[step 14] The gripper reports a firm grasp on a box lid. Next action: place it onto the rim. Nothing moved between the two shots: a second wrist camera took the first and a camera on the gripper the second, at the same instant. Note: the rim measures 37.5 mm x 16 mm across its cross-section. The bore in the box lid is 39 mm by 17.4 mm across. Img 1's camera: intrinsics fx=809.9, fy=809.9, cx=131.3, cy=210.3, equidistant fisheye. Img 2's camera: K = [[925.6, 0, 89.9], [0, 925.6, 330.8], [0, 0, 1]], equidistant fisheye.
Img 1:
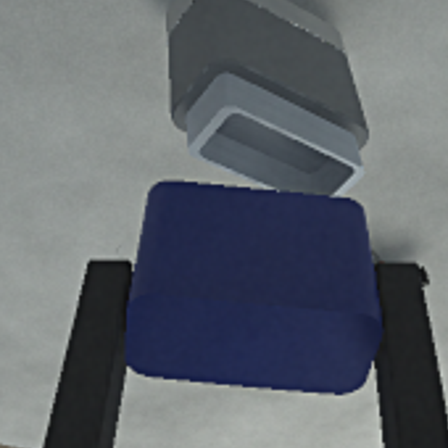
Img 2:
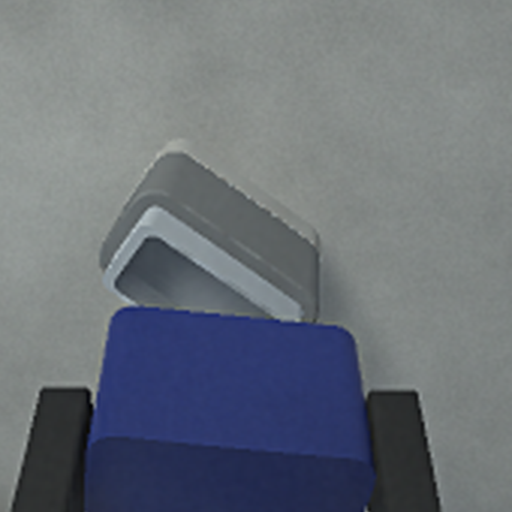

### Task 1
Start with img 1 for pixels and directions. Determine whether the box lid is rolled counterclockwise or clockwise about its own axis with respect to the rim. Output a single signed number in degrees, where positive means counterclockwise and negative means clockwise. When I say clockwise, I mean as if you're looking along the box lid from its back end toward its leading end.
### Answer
28
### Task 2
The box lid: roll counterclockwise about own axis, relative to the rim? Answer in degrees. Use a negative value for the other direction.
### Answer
28
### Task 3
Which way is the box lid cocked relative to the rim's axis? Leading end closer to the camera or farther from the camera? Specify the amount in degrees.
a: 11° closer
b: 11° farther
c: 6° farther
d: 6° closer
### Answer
b
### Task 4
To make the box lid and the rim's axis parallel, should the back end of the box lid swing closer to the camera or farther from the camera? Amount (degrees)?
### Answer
11° farther
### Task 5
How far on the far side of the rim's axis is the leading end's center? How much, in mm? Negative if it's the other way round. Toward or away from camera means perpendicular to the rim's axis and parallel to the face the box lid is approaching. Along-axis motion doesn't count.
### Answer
-2
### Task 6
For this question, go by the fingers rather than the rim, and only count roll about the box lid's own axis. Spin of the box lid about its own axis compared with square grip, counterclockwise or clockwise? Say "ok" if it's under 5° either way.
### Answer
clockwise
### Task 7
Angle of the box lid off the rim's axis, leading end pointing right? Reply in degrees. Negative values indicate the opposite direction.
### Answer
4
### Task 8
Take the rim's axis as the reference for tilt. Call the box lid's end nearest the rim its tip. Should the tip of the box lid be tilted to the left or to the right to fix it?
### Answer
The tip should be tilted to the left.
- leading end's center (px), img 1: (253,229)
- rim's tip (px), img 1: (278,162)
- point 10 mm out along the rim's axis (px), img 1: (284,196)
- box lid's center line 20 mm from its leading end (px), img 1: (252,301)
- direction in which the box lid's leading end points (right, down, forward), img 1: [0.12, -0.61, 0.78]
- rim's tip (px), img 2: (201,308)
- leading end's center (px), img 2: (229,362)
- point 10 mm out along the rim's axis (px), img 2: (194,332)
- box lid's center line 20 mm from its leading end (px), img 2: (228,444)
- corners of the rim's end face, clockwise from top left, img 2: (142,220), (305,334), (255,390), (98,283)
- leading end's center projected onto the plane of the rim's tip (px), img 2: (239,313)
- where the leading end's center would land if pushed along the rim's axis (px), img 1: (245,161)
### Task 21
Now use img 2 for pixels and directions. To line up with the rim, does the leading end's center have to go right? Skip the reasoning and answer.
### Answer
no
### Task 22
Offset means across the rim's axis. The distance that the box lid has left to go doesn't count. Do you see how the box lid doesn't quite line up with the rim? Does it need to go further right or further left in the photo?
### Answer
It needs to go further left.
